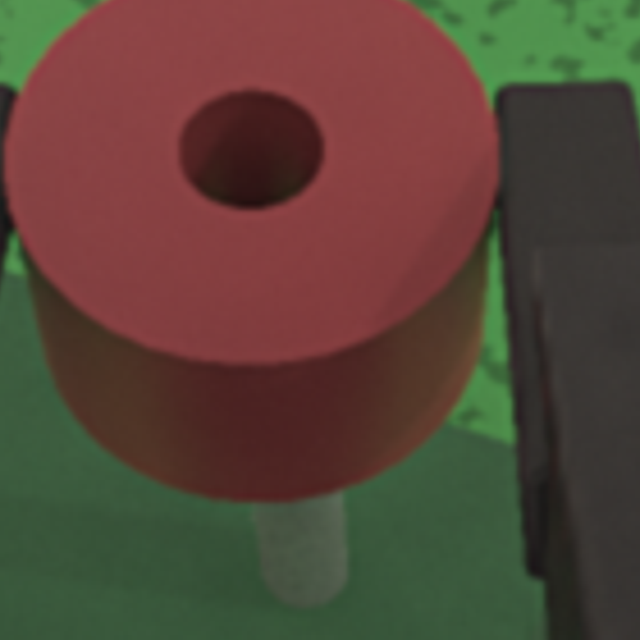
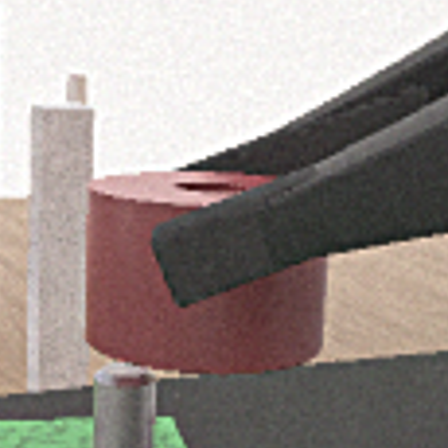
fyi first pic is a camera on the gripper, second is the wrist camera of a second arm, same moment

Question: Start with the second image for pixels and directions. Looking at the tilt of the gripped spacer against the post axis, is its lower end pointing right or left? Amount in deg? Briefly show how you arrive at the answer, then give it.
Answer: Lower end at (203, 340)
10 mm back along its center line: (207, 261)
If it were straight, that would be at (207, 261)
The difference has a component of 0.5 px left
At about 8.24 px/mm, that's 0.5 / 8.24 = 0.1 mm
Its tail end leans asin(0.1 / 10) = 1° that way, so its lower end points right
Answer: right, 1°

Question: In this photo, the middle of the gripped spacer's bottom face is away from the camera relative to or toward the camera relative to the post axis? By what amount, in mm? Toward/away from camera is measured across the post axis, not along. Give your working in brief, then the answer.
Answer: The second image: lower end at (203, 340), post at (125, 368)
The first image: lower end at (262, 307), post at (268, 219)
Let g be the gap along the axis, d the offset away from the second image's camera, and s the offset to the right in the second image
s ≈ 9.6 mm
In the second image it looks 3.8 mm out along the axis: 0.95 g + 0.31 d - 0.01 s = 3.8
In the first image it looks -1.0 mm across the axis (right is positive): 1.0 d - 0.1 s = -1.0
Solving: g = 4.1 mm, d = 0.0 mm
Answer: 0.0 mm

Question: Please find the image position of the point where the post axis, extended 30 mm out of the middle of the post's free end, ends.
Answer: (133, 128)

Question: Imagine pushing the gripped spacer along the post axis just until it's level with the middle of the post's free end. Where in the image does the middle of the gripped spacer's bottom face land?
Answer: (202, 372)

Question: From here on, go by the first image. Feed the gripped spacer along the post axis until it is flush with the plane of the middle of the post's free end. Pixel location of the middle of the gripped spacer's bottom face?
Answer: (265, 337)

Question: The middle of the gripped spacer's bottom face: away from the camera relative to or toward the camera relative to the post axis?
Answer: toward

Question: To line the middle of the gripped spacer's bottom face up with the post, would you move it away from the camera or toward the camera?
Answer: away

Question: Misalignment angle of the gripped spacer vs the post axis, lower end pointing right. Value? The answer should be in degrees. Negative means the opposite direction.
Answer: -1
